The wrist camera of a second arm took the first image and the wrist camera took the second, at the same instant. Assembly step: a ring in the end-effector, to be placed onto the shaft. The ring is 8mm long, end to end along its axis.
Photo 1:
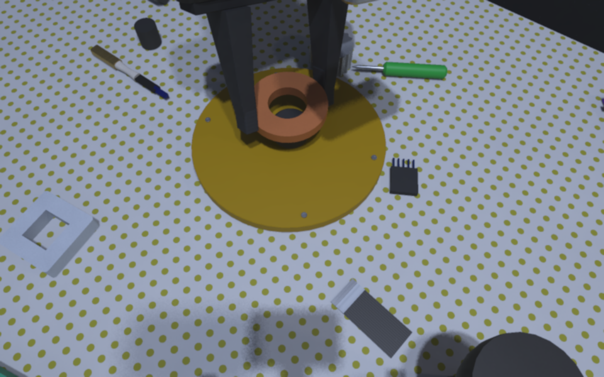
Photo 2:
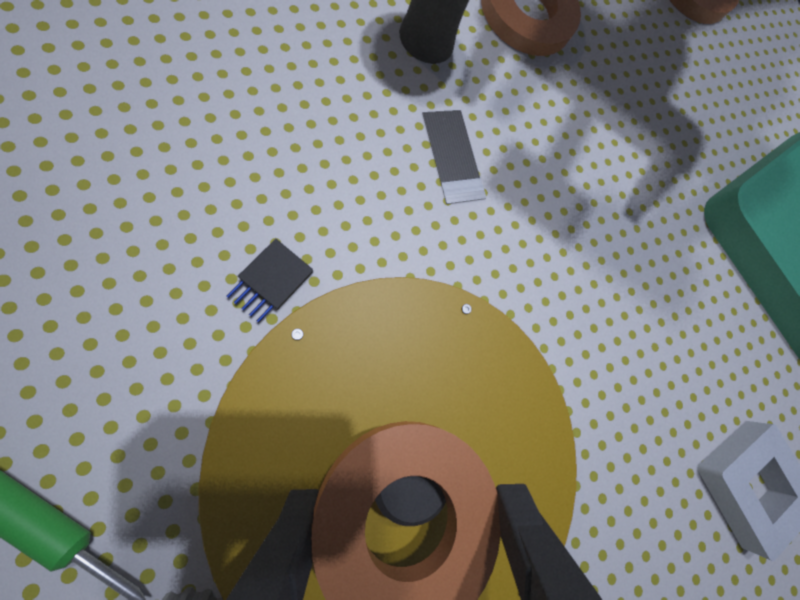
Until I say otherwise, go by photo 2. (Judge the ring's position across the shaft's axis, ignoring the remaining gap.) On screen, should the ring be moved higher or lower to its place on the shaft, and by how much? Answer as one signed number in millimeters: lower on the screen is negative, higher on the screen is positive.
+8 mm

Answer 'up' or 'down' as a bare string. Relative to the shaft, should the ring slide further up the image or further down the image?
up

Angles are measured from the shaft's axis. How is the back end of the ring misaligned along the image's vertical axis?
Tilted up

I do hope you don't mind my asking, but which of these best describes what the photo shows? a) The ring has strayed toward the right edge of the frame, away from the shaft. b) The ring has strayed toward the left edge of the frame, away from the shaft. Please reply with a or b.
b

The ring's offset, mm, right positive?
-3 mm

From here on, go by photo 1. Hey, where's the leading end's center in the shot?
(287, 109)

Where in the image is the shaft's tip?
(290, 121)

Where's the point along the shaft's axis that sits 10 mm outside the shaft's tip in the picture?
(290, 111)

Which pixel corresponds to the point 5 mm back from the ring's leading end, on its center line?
(287, 105)

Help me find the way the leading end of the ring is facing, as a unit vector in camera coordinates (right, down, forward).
[-0.01, 0.46, 0.89]

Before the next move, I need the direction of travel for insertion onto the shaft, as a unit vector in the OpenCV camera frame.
[-0.01, 0.49, 0.87]

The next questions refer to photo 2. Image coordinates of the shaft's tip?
(414, 483)

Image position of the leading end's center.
(405, 516)

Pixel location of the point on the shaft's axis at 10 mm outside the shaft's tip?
(423, 495)

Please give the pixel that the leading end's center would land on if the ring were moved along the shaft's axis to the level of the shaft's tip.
(405, 514)

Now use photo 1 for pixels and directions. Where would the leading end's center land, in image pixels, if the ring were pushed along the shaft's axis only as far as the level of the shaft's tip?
(287, 110)
